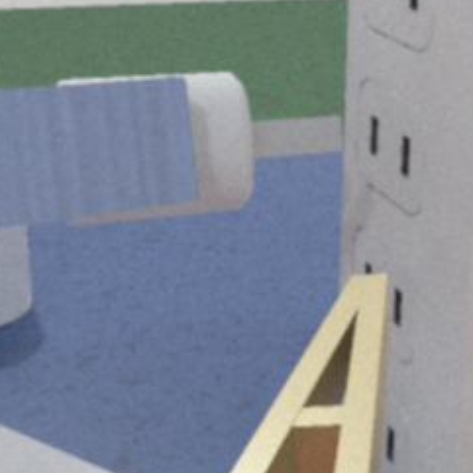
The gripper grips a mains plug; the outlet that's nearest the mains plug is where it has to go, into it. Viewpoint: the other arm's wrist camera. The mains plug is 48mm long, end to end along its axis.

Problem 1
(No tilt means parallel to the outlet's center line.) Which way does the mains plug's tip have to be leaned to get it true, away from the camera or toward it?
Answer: Away
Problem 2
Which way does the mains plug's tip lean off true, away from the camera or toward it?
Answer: Toward
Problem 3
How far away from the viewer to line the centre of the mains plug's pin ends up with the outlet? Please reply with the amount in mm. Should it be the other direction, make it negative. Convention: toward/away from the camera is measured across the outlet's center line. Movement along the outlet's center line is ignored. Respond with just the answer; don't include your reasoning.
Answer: 1.2
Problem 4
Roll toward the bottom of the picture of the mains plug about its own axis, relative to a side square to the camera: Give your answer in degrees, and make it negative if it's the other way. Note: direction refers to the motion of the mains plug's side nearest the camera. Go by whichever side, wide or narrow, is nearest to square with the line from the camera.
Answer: 1
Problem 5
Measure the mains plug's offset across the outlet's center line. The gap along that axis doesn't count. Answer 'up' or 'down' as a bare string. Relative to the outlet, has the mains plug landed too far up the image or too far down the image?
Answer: up
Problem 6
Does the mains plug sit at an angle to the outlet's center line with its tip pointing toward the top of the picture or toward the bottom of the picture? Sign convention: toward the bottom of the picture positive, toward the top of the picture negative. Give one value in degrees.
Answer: 3
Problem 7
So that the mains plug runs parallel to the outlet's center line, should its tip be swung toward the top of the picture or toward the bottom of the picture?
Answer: Up
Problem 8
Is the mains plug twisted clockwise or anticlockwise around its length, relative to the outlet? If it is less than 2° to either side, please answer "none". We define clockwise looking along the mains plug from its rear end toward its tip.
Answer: Anticlockwise
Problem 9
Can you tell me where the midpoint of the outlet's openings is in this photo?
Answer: (389, 145)
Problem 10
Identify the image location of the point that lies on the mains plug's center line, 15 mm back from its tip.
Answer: (250, 139)
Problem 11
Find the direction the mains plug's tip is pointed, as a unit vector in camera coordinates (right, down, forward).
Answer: [0.91, -0.08, 0.41]
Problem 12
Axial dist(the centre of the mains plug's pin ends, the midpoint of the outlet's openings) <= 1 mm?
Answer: No
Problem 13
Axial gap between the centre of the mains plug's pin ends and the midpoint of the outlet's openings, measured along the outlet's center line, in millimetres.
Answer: 12.3 mm
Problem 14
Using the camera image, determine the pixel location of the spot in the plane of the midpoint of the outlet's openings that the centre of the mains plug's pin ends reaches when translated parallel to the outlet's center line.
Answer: (389, 126)
